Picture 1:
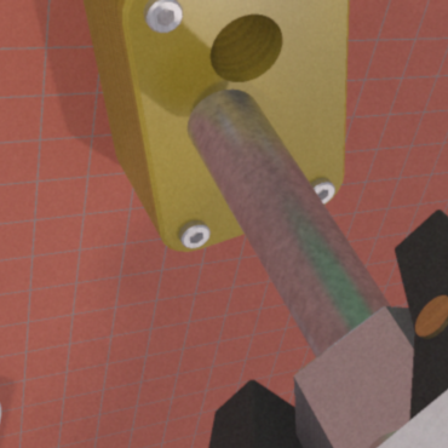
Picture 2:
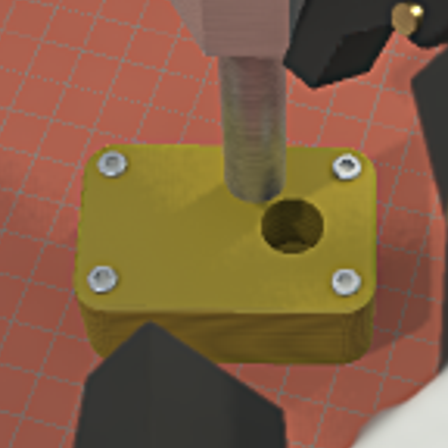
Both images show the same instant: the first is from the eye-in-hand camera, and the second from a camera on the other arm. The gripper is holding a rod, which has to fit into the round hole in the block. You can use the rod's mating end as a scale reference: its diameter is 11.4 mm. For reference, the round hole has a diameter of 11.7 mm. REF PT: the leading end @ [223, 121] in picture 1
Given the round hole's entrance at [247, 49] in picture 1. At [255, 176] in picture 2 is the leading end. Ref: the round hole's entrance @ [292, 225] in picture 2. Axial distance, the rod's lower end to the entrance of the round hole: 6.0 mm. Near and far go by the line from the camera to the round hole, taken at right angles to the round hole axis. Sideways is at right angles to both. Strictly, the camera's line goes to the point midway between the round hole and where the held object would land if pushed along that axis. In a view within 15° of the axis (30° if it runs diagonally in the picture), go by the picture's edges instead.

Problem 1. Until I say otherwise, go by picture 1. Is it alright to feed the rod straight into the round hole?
No. Move the rod 9.0 mm to the right and 3.4 mm nearer to the camera. Then push it straight in.
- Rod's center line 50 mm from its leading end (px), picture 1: [375, 366]
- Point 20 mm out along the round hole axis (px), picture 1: [306, 130]
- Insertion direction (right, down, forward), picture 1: [-0.49, -0.70, 0.52]
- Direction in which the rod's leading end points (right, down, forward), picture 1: [-0.46, -0.71, 0.54]
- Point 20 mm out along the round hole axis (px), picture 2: [290, 169]
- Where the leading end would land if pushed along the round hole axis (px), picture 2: [256, 193]
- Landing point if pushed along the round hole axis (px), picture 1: [208, 97]
